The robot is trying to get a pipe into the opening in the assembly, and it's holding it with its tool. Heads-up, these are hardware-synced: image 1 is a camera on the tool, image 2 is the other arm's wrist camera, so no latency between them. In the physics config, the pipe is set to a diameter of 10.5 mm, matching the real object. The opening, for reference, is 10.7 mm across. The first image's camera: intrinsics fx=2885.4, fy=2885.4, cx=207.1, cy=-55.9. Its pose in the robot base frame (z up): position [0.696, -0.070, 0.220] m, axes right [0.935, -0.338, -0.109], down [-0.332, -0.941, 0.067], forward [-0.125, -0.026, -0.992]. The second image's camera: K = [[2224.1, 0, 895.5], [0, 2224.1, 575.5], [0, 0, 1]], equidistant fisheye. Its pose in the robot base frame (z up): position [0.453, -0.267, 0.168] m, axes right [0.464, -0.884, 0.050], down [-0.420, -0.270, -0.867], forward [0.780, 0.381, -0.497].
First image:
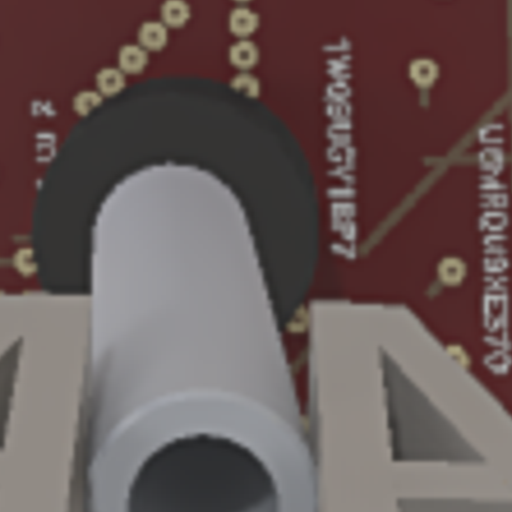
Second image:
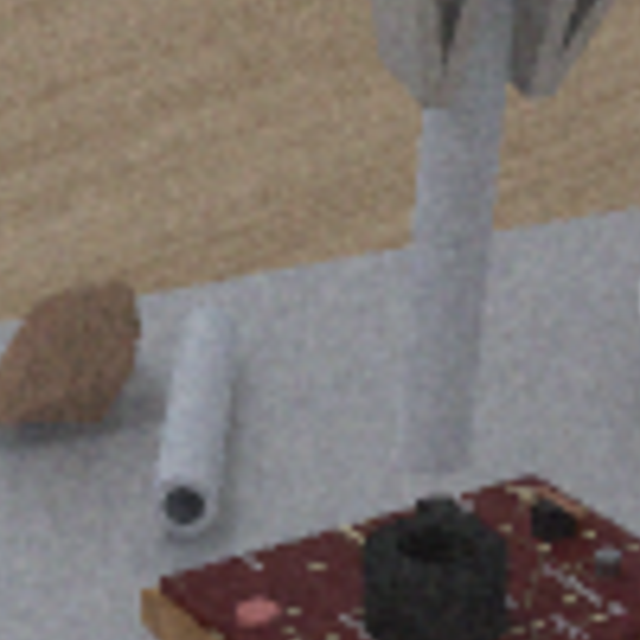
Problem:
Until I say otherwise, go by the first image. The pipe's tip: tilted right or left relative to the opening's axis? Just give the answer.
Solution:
left
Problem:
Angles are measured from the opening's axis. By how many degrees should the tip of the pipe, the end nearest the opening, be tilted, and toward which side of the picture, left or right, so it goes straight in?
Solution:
4° to the right
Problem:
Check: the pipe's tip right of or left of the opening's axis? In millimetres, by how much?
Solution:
right, 0.3 mm
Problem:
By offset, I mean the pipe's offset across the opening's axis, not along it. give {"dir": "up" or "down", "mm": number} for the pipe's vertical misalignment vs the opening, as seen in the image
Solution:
{"dir": "up", "mm": 1.8}
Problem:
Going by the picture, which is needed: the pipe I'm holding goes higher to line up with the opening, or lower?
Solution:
lower
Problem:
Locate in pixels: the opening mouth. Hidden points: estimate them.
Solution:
[174, 237]
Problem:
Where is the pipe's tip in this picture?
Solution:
[171, 241]
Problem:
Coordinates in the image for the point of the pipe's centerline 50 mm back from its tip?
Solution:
[191, 412]
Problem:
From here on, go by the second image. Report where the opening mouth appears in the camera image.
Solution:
[435, 546]
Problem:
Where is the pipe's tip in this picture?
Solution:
[432, 460]
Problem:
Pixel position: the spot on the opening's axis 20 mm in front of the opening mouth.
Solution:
[438, 412]
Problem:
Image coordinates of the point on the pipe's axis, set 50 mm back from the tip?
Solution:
[464, 103]
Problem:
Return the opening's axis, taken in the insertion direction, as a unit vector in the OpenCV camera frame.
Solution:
[-0.11, 0.89, 0.45]
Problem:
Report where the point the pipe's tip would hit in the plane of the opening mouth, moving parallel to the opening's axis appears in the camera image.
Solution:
[430, 540]
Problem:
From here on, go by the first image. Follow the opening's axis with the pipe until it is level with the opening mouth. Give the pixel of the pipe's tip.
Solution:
[178, 213]
